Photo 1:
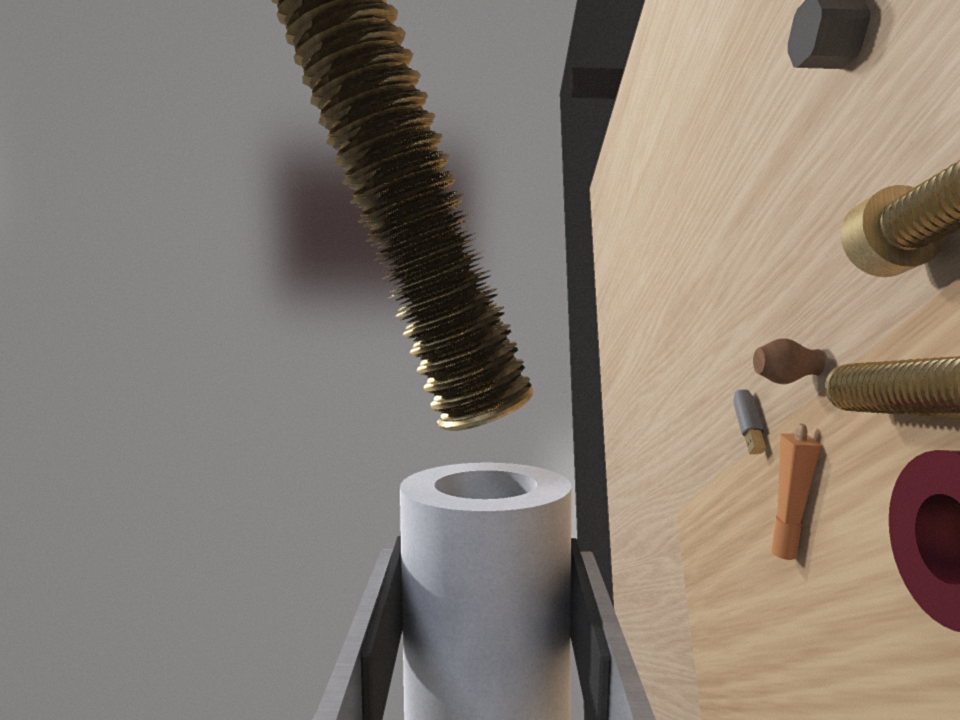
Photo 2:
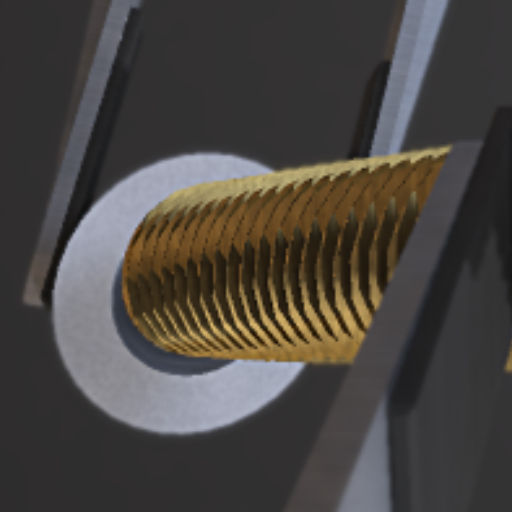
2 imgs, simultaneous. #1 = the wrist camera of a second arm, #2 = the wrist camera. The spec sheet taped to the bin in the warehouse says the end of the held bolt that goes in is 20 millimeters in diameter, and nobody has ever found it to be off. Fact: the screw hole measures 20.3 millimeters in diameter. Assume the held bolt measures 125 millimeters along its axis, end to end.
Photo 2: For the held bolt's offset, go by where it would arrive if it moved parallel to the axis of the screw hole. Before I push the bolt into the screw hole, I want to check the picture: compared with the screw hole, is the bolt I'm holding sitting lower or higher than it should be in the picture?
higher
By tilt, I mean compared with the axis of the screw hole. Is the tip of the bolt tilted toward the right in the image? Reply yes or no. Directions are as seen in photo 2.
no
